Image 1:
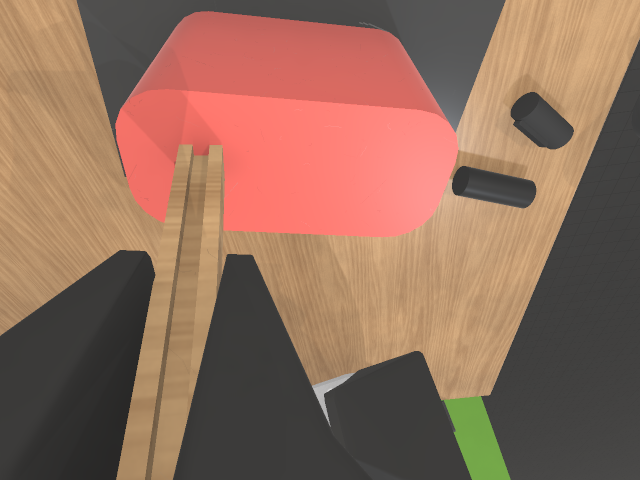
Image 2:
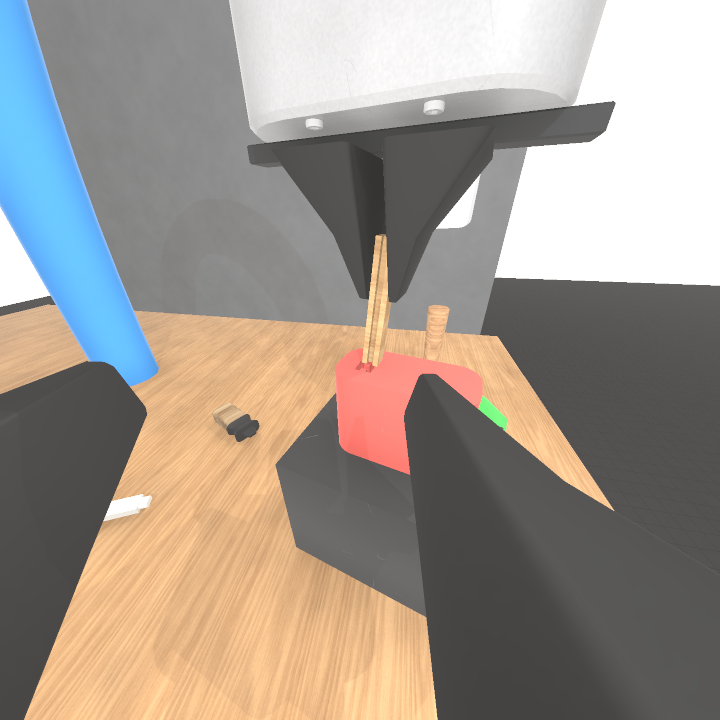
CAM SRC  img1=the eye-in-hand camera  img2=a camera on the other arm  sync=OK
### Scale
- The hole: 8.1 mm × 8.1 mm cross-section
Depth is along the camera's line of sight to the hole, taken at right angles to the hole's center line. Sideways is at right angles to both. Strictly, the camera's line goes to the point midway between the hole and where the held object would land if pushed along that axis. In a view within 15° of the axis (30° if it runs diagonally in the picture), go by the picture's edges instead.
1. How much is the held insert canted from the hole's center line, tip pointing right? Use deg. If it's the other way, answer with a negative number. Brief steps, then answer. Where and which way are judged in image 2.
Tip at [372, 360]
30 mm back along its center line: [380, 303]
If it were straight, that would be at [373, 301]
The difference has a component of 6.2 px right
At about 2.29 px/mm, that's 6.2 / 2.29 = 2.7 mm
Its tail end leans asin(2.7 / 30) = 5° that way, so its tip points left
Answer: -5

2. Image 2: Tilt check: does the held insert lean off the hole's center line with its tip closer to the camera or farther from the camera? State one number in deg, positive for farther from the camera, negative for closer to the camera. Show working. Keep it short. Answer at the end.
If it were straight, the held insert would be seen about 60° from end-on
It's seen about 58° from end-on
Its tail end leans 60 - 58 = 2° closer to the camera, so its tip points farther from the camera
Answer: 2

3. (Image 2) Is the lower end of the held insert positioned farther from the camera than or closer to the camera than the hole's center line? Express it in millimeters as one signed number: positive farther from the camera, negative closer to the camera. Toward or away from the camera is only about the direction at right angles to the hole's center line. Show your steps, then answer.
Image 2: tip at [372, 360], hole at [365, 366]
Image 1: tip at [203, 162], hole at [198, 180]
Let g be the gap along the axis, d the offset away from image 2's camera, and s the offset to the right in image 2
s ≈ 3.3 mm
In image 2 it looks 2.9 mm out along the axis: 0.85 g + 0.52 d - 0.01 s = 2.9
In image 1 it looks -3.7 mm out along the axis: 0.61 g - 0.62 d - 0.5 s = -3.7
Solving: g = 0.9 mm, d = 4.2 mm
Answer: 4.2
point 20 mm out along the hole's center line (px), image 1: [178, 249]
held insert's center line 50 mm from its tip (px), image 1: [176, 424]
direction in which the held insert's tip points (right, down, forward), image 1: [-0.15, -0.69, 0.70]
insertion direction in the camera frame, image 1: [-0.06, -0.69, 0.72]
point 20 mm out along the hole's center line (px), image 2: [365, 328]
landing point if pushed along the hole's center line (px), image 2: [372, 362]
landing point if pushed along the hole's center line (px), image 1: [203, 160]
